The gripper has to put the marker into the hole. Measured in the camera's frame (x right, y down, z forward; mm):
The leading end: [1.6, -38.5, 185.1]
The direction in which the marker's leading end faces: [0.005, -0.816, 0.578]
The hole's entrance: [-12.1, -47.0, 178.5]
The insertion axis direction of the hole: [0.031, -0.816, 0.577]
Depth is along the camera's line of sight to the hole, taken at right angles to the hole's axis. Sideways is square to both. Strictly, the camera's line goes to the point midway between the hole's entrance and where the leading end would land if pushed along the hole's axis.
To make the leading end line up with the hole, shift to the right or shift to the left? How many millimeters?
14.6 mm left
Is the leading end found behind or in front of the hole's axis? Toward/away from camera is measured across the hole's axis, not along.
Behind
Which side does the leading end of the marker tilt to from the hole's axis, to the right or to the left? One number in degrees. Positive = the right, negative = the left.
-1
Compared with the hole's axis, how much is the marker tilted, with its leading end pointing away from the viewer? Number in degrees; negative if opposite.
0
